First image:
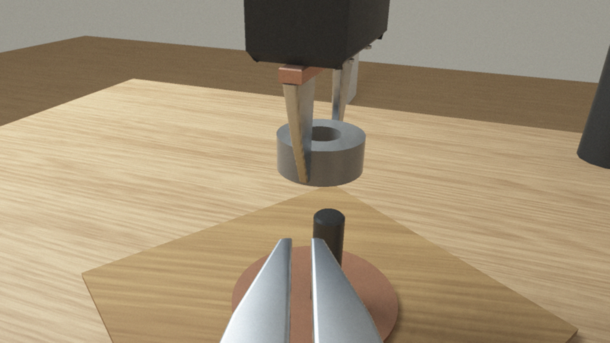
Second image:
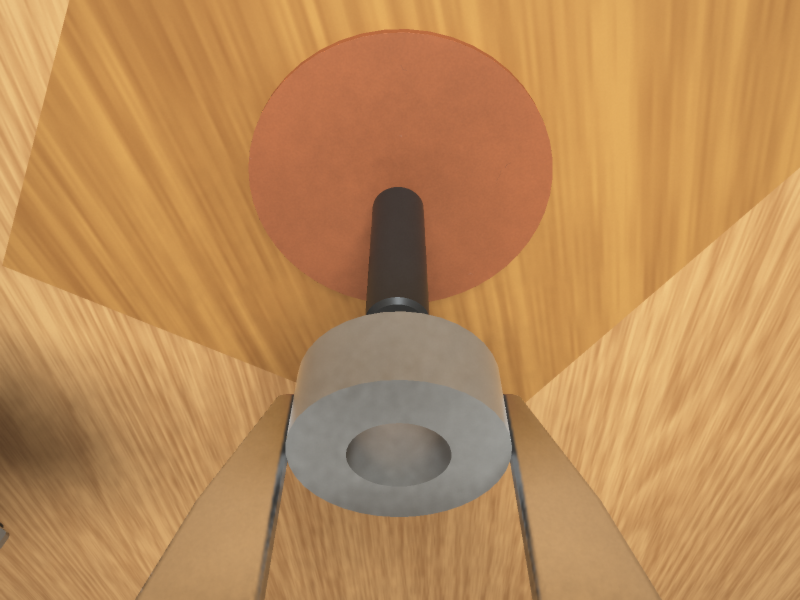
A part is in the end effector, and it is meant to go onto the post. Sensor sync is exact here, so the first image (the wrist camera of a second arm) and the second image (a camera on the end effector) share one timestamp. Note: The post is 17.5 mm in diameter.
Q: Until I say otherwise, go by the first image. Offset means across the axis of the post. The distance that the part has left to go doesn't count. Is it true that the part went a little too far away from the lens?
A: Yes
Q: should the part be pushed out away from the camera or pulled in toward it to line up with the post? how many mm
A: pulled in toward the camera, 2.4 mm
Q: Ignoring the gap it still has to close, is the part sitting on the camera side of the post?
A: No
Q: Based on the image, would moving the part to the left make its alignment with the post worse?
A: Yes
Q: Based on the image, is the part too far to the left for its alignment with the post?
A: Yes
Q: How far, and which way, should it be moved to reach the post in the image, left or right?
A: 6.6 mm right
